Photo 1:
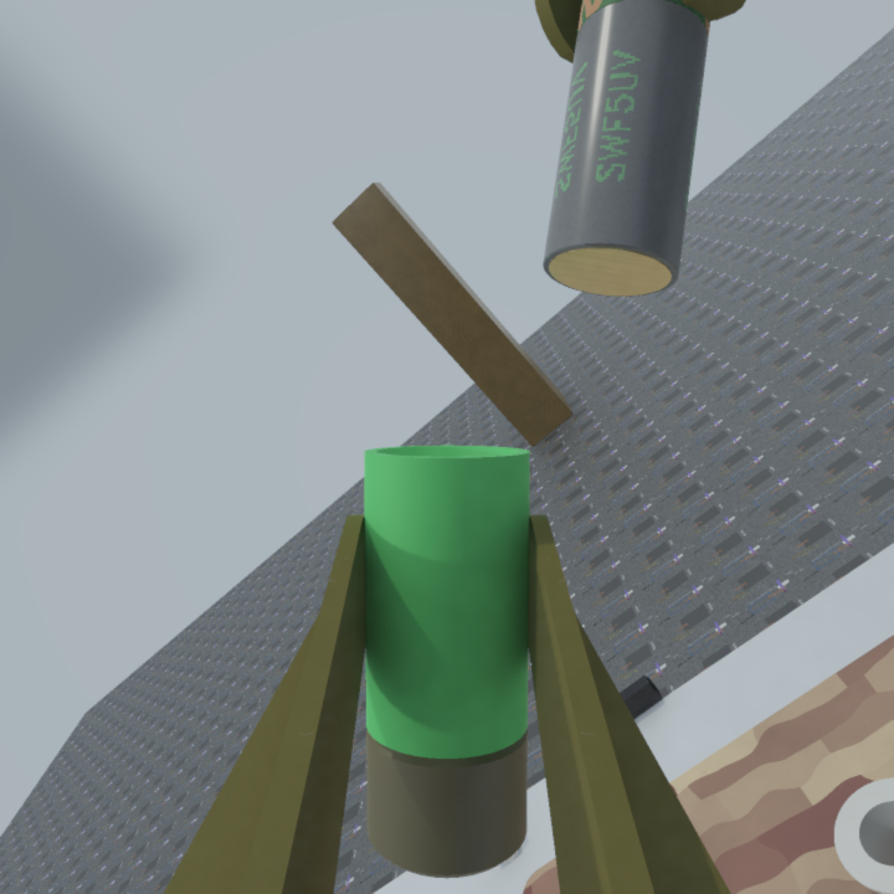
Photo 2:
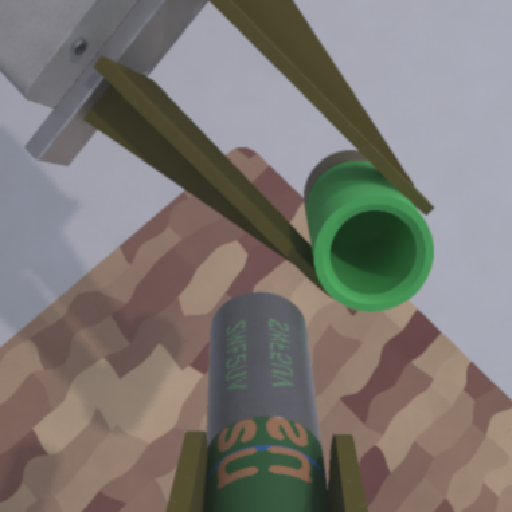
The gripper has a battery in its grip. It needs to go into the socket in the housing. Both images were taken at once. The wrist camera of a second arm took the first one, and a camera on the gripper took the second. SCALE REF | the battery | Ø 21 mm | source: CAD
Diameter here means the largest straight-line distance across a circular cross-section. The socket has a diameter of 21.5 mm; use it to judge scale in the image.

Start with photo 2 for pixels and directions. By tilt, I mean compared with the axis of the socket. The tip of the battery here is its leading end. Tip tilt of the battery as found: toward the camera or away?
As found, the tip is tilted 14.7° toward the camera.
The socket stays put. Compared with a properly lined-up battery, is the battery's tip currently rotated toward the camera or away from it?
The tip is rotated 14.7° toward the camera.
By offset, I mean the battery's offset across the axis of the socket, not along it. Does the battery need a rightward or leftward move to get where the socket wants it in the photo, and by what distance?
Rightward, 29.2 mm
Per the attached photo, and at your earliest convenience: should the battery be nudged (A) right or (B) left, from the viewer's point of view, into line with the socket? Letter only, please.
A
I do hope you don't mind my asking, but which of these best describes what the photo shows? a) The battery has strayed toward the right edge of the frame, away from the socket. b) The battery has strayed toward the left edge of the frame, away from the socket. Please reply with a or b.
b
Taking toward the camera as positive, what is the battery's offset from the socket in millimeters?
-3.4 mm
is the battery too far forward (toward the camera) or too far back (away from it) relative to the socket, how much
too far back, 3.4 mm
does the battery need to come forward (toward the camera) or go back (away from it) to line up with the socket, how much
forward, 3.4 mm
